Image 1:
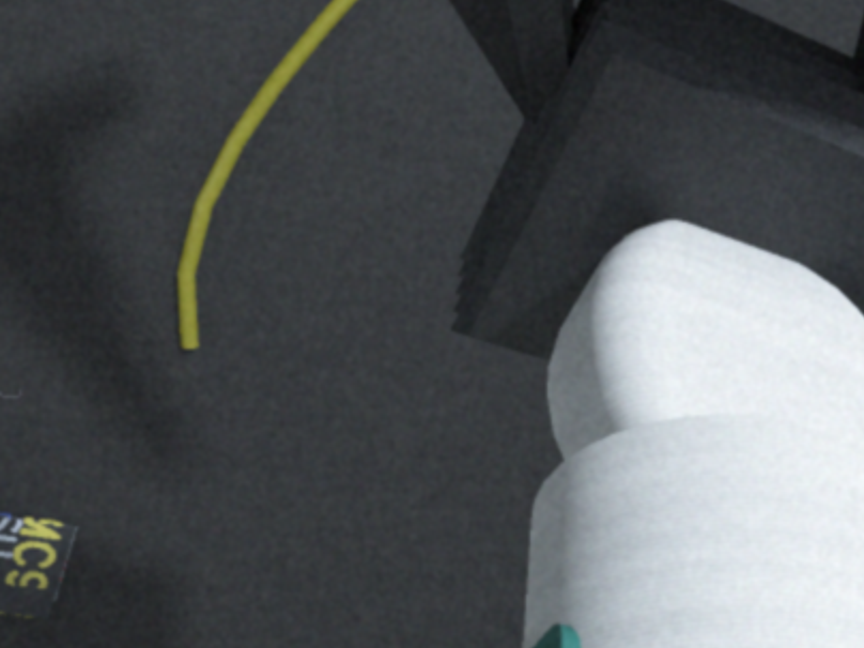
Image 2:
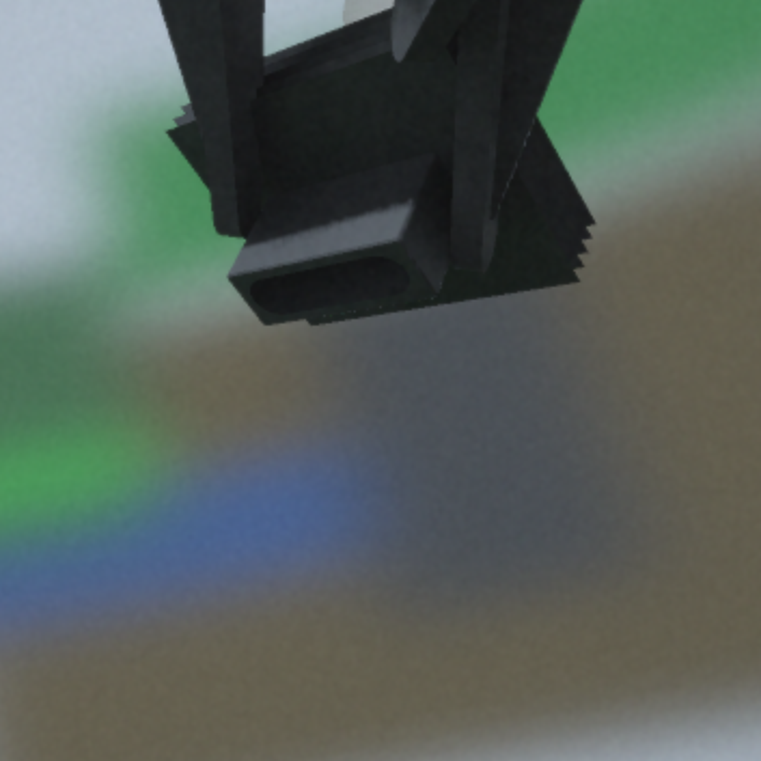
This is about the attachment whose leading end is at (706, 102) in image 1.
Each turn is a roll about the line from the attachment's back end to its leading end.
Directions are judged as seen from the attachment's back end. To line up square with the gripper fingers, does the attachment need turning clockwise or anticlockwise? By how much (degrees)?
25 deg anticlockwise

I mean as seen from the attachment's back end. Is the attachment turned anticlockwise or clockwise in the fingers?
Clockwise

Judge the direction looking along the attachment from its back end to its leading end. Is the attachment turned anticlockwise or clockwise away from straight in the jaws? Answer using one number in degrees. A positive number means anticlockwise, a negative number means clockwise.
-25

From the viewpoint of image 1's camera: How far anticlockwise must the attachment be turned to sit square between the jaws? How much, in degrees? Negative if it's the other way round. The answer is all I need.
+25
